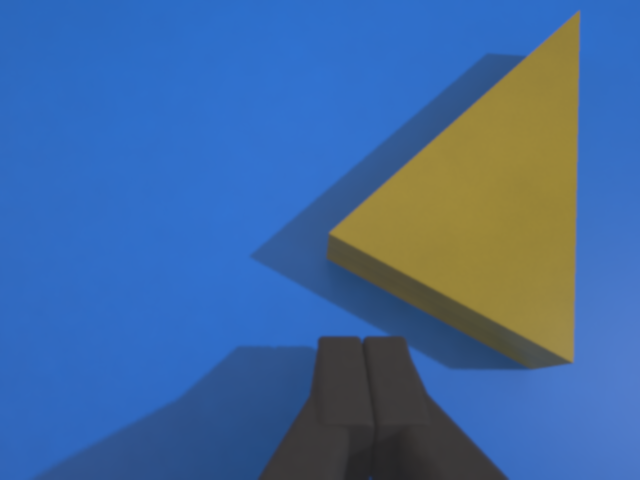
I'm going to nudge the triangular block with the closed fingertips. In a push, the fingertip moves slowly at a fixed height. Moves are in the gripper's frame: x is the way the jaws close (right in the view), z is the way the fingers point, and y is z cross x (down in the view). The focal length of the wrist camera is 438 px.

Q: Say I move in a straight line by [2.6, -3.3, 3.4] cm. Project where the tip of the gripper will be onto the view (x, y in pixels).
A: [445, 196]

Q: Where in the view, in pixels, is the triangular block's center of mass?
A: [484, 198]

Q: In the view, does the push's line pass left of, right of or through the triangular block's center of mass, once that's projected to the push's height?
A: Left of it

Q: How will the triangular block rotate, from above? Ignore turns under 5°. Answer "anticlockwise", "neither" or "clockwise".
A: clockwise

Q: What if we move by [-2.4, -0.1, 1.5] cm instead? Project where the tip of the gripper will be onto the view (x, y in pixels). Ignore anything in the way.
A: [268, 323]

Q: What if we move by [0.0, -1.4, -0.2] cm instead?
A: [364, 320]

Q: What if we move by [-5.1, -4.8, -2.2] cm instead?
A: [65, 219]
